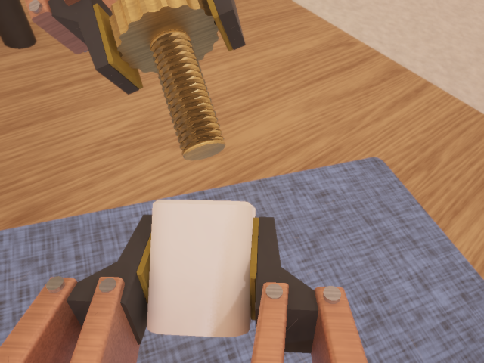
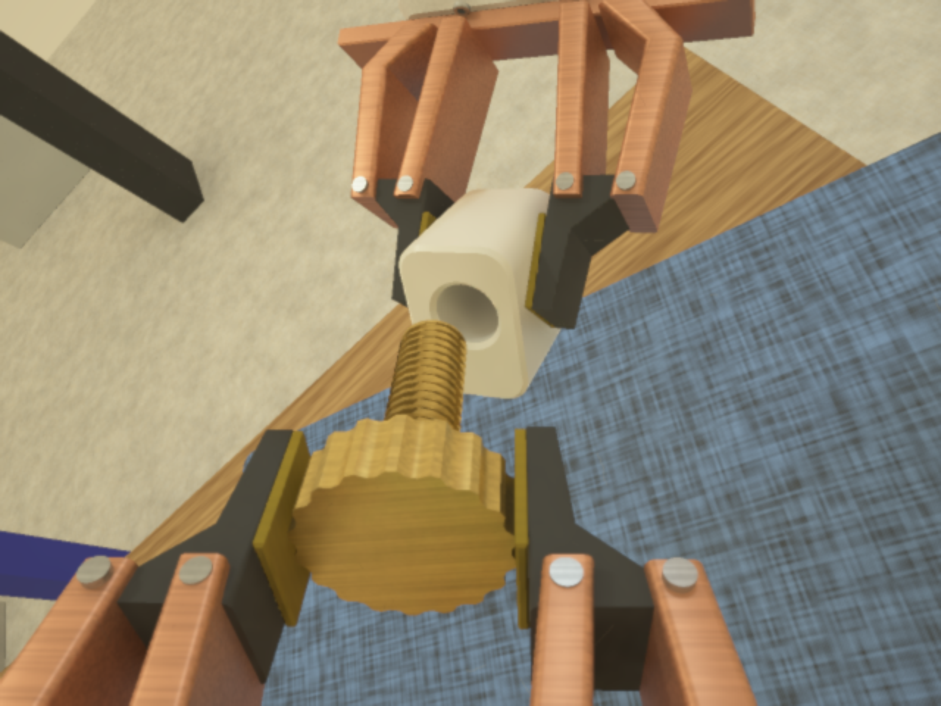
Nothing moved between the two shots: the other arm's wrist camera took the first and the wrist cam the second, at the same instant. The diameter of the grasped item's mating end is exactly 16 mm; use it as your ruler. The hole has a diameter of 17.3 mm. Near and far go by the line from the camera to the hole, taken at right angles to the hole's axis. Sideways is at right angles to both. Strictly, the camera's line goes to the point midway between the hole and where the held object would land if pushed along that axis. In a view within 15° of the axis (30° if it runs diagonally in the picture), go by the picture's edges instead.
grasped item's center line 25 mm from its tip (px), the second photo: (422, 419)
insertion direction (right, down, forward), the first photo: [-0.02, 0.99, -0.10]
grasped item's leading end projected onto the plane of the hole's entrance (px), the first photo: (203, 202)
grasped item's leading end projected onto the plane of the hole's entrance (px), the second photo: (464, 308)
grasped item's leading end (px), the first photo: (204, 152)
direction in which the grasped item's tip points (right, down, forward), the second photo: [0.05, -0.61, 0.79]
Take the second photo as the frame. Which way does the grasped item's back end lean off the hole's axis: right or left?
right
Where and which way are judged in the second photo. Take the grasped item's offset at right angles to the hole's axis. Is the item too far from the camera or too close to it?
Too close to the camera, by 2.0 mm.
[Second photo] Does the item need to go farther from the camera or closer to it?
Farther from the camera, by 2.0 mm.
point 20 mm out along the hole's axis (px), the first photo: (207, 146)
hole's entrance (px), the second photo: (464, 316)
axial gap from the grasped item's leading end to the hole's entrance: 1.75 cm
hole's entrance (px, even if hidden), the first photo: (205, 202)
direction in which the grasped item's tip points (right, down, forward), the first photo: [0.31, 0.93, -0.20]
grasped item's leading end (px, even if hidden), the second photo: (433, 345)
